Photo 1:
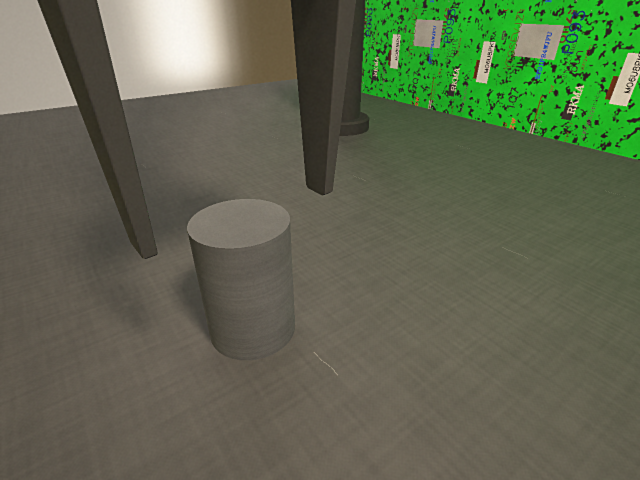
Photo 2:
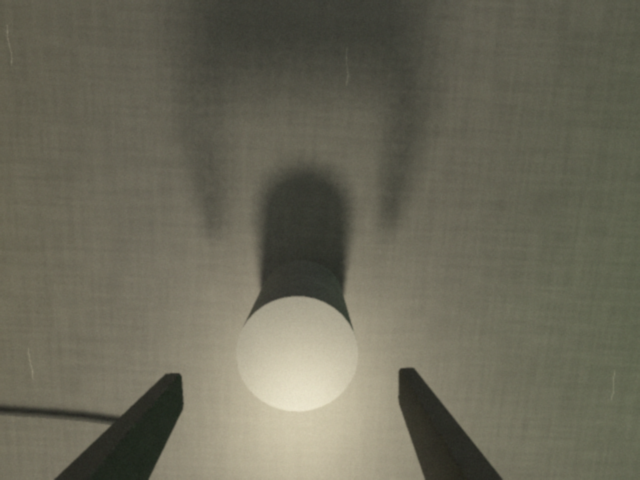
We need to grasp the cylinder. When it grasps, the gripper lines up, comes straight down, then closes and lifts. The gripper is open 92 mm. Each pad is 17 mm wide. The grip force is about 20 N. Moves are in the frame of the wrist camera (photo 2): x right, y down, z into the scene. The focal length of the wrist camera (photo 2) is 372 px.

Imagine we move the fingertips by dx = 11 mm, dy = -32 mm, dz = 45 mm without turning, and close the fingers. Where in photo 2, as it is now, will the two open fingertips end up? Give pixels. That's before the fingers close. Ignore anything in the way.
(233, 297) and (401, 294)

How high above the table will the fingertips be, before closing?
38 mm

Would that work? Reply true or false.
true

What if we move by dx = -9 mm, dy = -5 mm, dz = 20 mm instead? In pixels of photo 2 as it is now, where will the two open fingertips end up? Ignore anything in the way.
(179, 362) and (371, 358)
